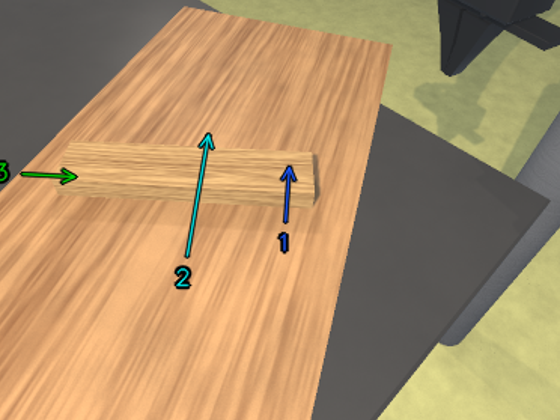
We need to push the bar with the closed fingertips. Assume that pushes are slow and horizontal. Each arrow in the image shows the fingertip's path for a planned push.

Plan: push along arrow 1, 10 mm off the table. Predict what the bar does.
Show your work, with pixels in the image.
The push goes from [285, 221] to [289, 167].
In the image, it goes mostly up.
The center of mass is at [187, 173].
The push's line passes right of the center of mass.
Pushing up, right of the center of mass, turns it counterclockwise.
Answer: It slides, and turns counterclockwise by about 20° (seen from above).
